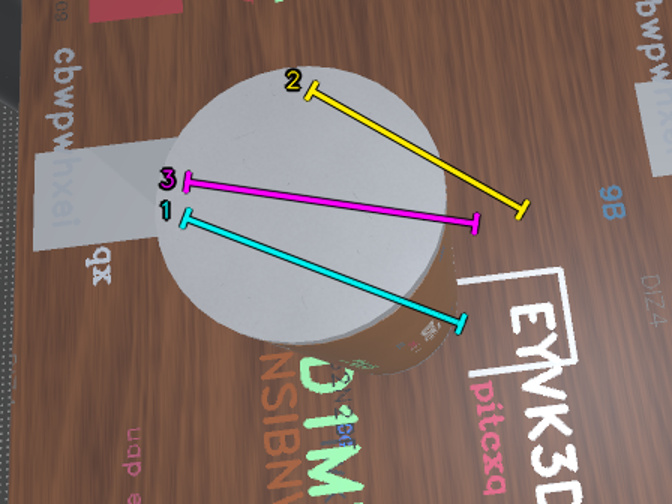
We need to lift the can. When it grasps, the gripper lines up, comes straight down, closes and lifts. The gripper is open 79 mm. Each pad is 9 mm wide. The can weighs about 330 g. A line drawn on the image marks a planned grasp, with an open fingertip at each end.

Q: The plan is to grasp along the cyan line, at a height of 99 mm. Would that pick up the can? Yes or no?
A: Yes
